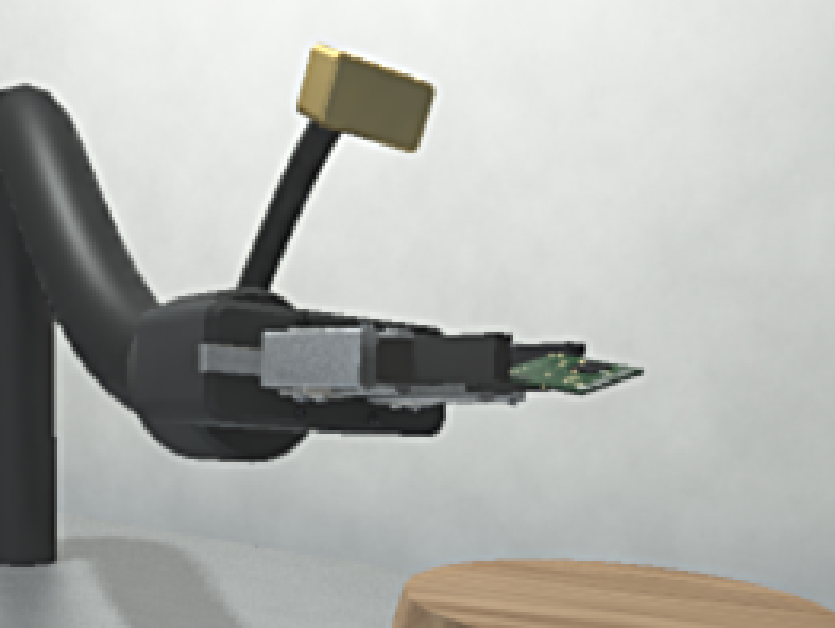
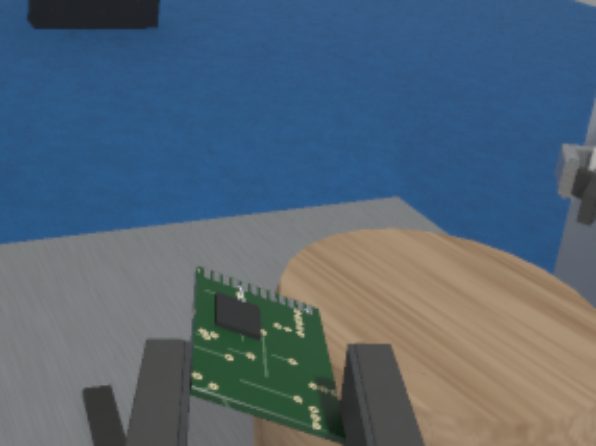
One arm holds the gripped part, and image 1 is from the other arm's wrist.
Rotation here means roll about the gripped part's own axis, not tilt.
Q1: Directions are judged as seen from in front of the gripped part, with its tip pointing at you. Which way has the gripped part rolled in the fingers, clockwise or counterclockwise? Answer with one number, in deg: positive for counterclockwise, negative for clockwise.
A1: 19
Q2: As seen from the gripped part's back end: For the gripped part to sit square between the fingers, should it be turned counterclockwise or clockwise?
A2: counterclockwise
